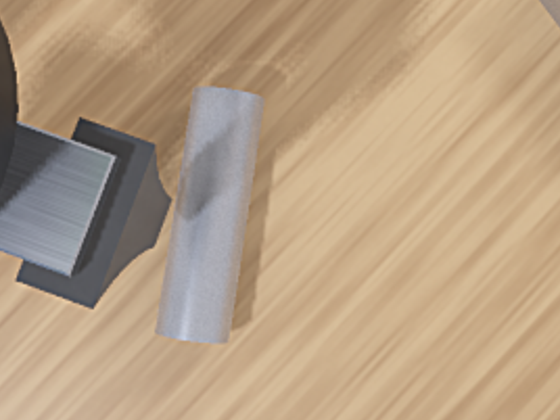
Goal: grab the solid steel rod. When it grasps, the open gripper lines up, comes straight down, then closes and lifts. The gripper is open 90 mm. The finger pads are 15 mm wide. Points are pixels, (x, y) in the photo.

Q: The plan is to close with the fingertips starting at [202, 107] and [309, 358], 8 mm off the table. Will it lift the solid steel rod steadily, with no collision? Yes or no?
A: No
